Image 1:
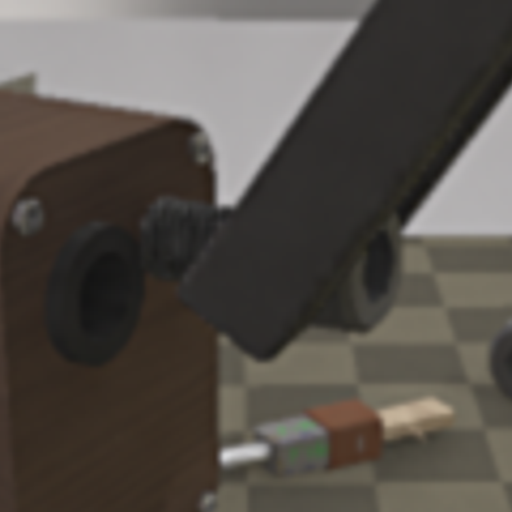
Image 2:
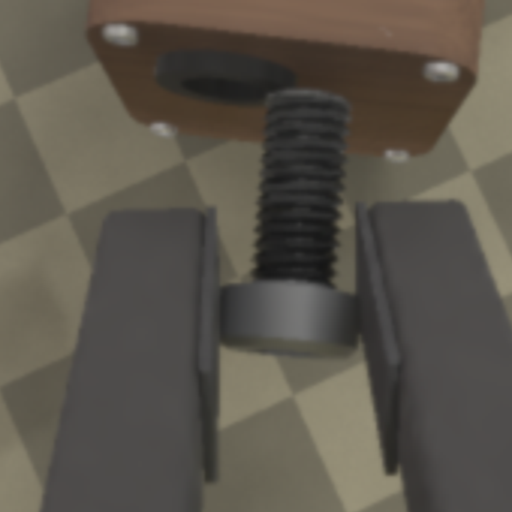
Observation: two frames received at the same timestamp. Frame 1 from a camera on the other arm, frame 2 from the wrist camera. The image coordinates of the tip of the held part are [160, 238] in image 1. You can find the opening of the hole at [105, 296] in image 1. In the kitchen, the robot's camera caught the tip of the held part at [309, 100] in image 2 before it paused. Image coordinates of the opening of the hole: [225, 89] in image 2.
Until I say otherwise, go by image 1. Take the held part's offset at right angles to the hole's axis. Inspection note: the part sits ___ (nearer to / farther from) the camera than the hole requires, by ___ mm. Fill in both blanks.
Farther from, 9 mm
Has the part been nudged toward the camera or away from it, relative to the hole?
Away from it
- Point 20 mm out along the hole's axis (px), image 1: [230, 322]
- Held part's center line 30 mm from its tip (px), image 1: [351, 263]
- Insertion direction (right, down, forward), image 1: [-0.89, -0.19, 0.40]
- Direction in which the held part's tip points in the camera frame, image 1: [-0.90, -0.14, 0.40]
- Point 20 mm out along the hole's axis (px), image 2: [208, 231]
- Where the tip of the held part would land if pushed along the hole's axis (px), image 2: [310, 90]
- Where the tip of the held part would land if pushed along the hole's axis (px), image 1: [152, 237]
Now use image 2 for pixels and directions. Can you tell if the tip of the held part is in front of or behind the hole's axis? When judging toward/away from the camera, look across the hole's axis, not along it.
In front
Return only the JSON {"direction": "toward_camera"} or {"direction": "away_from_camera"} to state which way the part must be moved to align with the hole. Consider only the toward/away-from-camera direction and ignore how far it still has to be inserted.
{"direction": "away_from_camera"}
